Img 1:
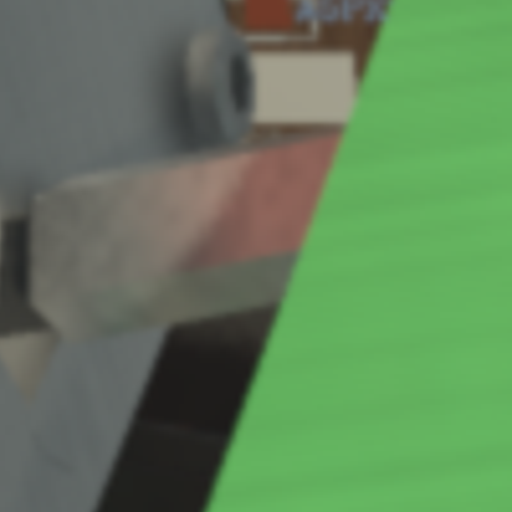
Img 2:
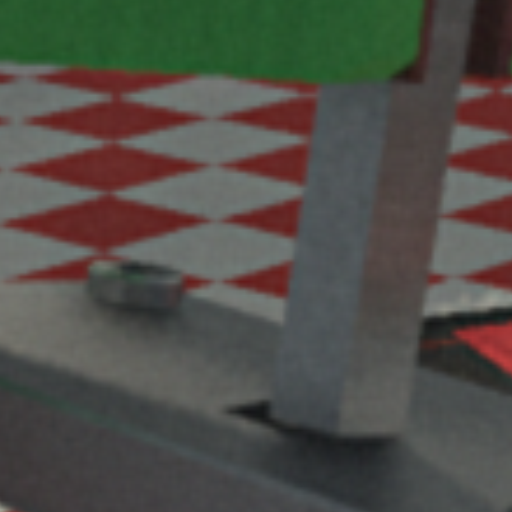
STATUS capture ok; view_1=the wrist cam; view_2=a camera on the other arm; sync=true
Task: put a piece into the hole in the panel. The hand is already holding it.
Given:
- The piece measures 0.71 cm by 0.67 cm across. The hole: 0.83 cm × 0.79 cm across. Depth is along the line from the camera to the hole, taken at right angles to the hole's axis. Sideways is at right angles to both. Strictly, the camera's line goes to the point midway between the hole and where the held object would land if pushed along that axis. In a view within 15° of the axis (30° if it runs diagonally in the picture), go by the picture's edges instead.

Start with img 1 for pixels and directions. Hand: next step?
Roll the piece 11° clockwise, as seen from its back end. Shift the piece 1 mm down in the image and 2 mm towards the camera. Then guide it straight in.
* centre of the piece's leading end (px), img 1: [53, 258]
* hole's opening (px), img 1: [27, 298]
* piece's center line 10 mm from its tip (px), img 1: [261, 216]
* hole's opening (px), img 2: [300, 418]
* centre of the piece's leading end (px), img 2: [335, 426]
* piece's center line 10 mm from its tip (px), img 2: [365, 239]
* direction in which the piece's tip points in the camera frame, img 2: [-0.15, 0.97, 0.19]
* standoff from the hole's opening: 0 mm
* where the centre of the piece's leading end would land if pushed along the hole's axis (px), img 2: [334, 430]
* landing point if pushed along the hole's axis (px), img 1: [48, 259]
